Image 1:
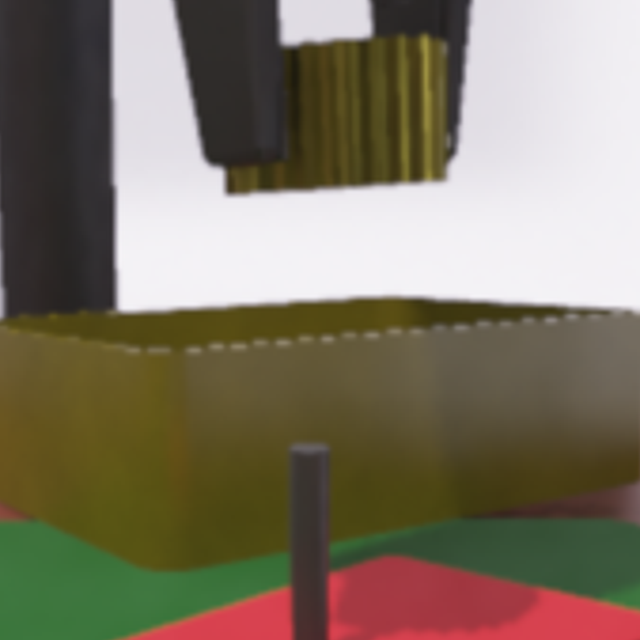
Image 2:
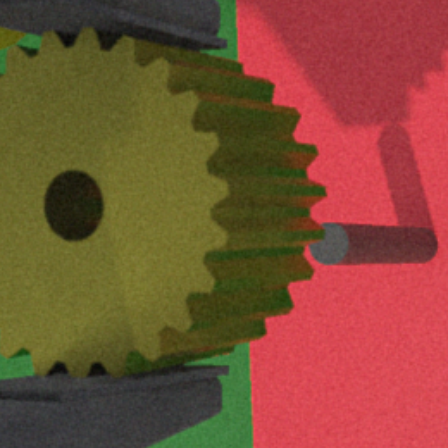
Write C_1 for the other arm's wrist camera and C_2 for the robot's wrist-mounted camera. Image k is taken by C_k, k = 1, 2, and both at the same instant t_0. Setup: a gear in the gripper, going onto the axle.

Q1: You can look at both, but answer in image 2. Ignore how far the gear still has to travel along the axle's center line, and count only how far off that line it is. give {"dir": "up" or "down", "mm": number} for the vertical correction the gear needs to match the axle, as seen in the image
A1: {"dir": "down", "mm": 4.2}
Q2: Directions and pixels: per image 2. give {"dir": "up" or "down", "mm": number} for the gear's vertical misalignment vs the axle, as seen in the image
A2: {"dir": "up", "mm": 4.2}
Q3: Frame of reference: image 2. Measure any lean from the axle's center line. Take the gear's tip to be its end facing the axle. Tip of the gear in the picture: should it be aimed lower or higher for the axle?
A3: lower
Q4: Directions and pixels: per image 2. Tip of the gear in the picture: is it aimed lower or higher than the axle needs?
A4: higher
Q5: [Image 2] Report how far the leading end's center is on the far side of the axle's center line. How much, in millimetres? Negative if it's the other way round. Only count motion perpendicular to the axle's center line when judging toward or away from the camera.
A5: -1.9
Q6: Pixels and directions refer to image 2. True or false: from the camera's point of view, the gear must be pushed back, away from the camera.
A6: True
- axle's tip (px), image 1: (309, 448)
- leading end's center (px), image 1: (335, 189)
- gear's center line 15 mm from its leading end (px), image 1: (331, 93)
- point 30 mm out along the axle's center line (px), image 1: (308, 267)
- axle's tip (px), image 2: (328, 243)
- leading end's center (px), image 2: (189, 206)
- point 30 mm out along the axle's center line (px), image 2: (227, 241)
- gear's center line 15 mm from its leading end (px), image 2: (111, 205)
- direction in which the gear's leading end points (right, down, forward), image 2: [0.33, -0.03, 0.94]
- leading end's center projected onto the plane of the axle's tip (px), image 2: (340, 216)
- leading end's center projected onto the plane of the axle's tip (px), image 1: (335, 446)
